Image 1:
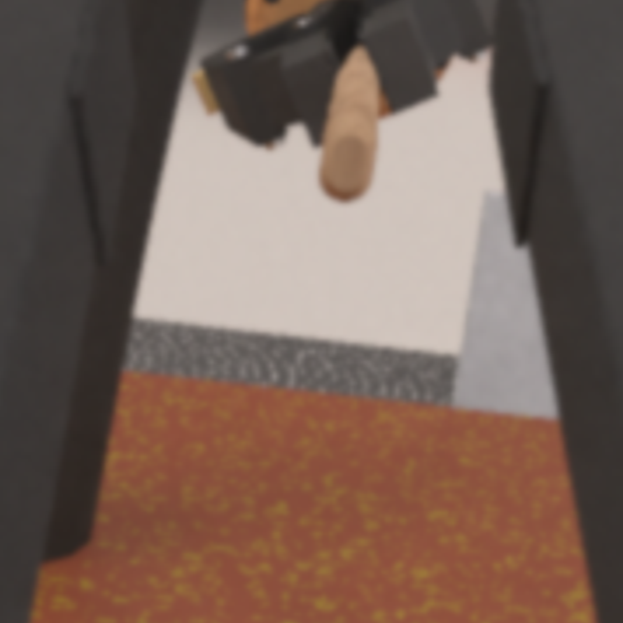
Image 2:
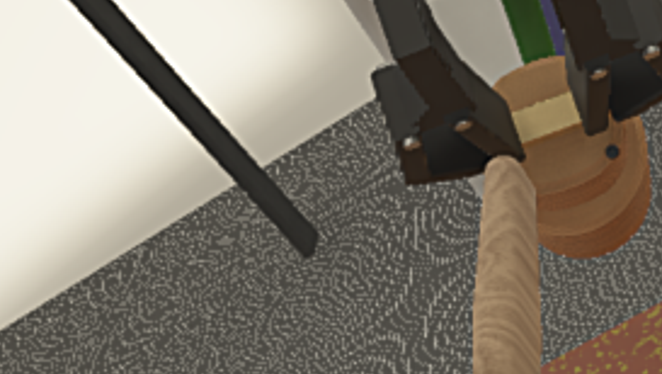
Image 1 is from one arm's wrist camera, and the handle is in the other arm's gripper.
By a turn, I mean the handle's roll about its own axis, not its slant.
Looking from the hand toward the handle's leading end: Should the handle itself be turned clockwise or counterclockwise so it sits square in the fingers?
clockwise
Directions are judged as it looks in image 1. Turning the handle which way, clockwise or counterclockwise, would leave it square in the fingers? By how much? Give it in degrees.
32° counterclockwise
